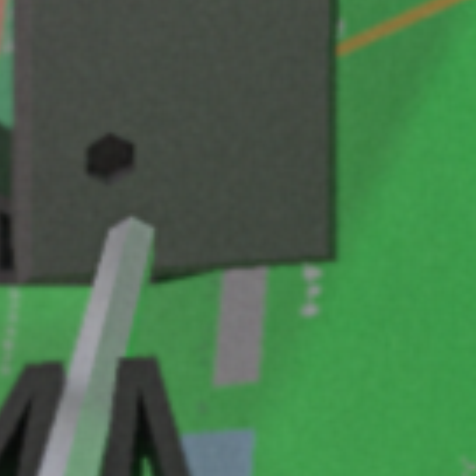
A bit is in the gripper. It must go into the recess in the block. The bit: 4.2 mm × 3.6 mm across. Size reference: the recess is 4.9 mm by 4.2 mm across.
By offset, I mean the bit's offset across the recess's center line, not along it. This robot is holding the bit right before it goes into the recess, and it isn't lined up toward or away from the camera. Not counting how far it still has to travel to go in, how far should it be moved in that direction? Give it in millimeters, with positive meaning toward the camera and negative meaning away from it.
+4 mm
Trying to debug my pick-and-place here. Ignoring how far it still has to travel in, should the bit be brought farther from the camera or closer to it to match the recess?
Closer
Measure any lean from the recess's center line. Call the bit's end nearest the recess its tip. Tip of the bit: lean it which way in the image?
Left
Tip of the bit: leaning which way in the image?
Right
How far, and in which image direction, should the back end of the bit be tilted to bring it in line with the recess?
11° to the right
